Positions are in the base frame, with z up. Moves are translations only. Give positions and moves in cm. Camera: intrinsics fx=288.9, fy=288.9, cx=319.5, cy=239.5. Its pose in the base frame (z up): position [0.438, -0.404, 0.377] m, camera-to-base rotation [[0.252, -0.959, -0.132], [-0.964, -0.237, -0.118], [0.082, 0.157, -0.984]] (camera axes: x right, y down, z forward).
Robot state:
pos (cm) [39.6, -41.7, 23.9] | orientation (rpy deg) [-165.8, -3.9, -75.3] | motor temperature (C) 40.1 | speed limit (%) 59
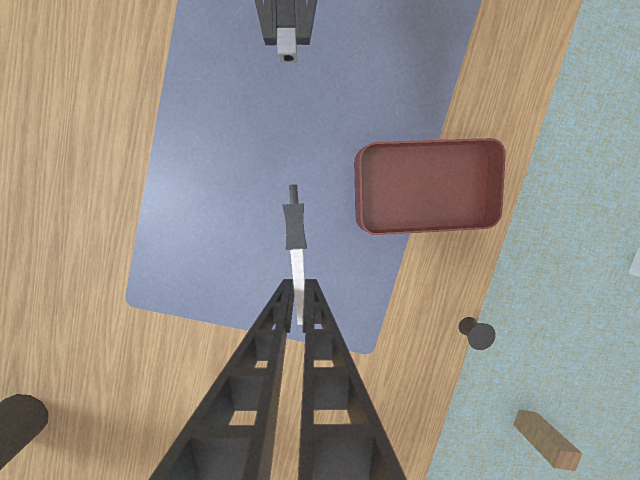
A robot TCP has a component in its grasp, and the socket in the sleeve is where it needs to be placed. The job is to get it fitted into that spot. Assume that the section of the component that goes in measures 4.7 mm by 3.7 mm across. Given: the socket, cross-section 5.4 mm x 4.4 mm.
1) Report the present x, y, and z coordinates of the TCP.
[39.6, -41.7, 23.9]
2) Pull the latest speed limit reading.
59%
